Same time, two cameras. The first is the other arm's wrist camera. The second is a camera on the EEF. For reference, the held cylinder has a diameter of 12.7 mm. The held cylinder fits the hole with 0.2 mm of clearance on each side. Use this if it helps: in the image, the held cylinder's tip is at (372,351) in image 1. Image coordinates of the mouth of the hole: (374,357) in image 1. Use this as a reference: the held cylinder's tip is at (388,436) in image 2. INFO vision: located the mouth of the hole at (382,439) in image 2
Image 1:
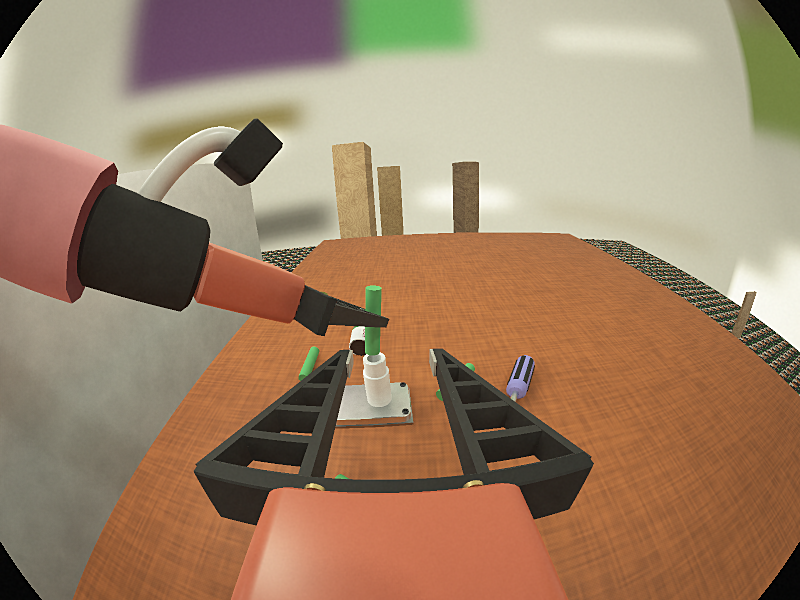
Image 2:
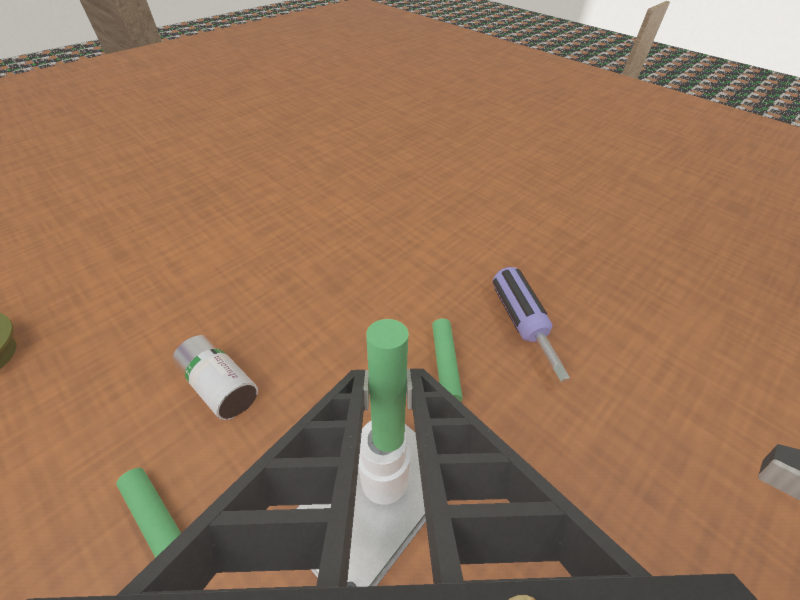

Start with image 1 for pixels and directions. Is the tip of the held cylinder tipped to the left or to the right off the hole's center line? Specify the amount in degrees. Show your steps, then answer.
Tip at (372,351)
50 mm back along its center line: (373,296)
If it were straight, that would be at (366,299)
The difference has a component of 7.7 px to the right
At about 1.27 px/mm, that's 7.7 / 1.27 = 6.1 mm
Its tail end leans asin(6.1 / 50) = 7° that way, so its tip points to the left
Final answer: left, 7°
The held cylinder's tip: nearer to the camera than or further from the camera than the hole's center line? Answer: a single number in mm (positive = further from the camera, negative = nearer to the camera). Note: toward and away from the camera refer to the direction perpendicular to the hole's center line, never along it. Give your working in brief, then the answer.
Image 1: tip at (372,351), hole at (374,357)
Image 2: tip at (388,436), hole at (382,439)
Let g be the gap along the axis, d the offset away from image 1's camera, and s the offset to the right in image 1
s ≈ -0.8 mm
In image 1 it looks 5.4 mm out along the axis: 0.81 g + 0.59 d = 5.4
In image 2 it looks 2.2 mm across the axis (right is positive): -0.77 d + 0.64 s = 2.2
Solving: g = 9.2 mm, d = -3.5 mm
Final answer: -3.5
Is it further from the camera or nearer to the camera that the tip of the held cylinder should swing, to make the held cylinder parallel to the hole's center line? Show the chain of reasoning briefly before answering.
If it were straight, the held cylinder would be seen about 55° from end-on
It's seen about 60° from end-on
Its tail end leans 60 - 55 = 5° further from the camera, so its tip points nearer to the camera
Final answer: further
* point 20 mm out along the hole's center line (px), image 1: (371,339)
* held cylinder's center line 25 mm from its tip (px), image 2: (388,398)
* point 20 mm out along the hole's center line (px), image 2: (382,418)
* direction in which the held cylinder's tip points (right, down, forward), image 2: [-0.01, 0.76, 0.64]
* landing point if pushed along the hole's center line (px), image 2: (388,445)
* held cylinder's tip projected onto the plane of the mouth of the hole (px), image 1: (373,360)
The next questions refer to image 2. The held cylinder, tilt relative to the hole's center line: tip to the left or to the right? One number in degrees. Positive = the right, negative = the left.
0
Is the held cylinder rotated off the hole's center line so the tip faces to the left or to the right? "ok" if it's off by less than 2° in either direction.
ok
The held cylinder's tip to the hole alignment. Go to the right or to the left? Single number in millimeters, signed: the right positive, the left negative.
-2.2
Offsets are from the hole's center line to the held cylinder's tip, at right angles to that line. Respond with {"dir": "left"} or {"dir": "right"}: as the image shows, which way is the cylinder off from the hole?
{"dir": "right"}
